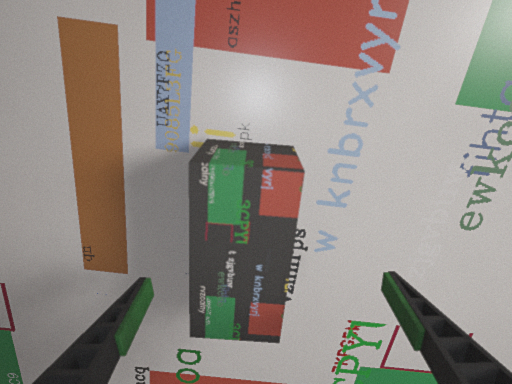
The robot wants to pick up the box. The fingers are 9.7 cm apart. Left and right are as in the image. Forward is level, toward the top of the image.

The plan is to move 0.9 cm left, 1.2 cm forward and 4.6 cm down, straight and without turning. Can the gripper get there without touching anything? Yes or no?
No
